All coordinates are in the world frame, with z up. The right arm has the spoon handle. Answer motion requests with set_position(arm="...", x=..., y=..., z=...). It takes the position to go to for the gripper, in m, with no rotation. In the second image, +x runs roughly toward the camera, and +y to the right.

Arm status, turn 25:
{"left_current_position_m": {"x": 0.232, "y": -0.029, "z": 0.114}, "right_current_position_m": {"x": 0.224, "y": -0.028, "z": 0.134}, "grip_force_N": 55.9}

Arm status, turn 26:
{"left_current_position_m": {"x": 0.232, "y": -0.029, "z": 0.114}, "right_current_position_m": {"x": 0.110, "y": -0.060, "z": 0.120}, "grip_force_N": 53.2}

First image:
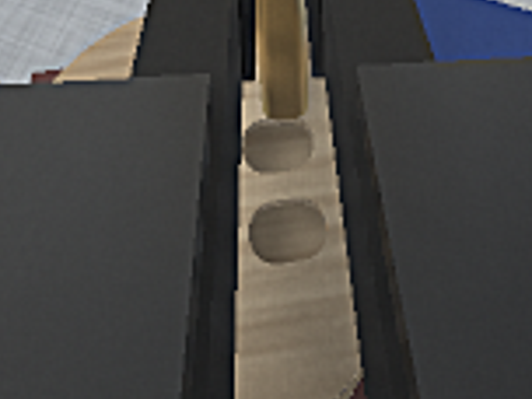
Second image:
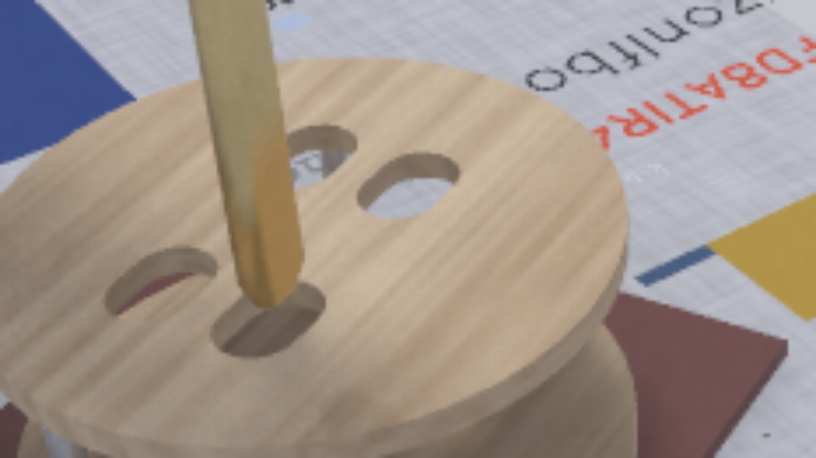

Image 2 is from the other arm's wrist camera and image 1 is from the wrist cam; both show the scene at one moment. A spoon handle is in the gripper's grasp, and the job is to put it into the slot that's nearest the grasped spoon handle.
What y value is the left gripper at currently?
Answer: -0.029
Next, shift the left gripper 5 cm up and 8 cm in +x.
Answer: set_position(arm="left", x=0.312, y=-0.029, z=0.164)
